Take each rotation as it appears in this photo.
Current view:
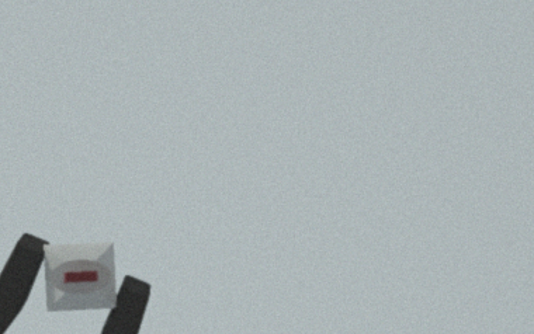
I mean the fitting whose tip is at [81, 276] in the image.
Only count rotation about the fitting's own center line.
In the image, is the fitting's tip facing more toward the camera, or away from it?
Toward

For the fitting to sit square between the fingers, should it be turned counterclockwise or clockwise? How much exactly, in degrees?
Clockwise, 25°
